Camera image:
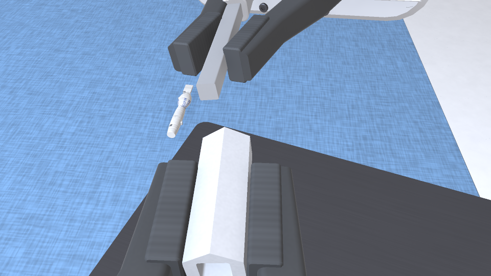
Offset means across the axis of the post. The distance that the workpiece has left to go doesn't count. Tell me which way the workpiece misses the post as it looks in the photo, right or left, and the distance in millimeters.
Right, 10.0 millimeters
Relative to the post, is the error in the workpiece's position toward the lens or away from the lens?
Toward the lens
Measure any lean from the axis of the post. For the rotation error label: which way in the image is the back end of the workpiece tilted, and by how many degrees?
Right, 5°
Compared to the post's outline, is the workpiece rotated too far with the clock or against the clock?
with
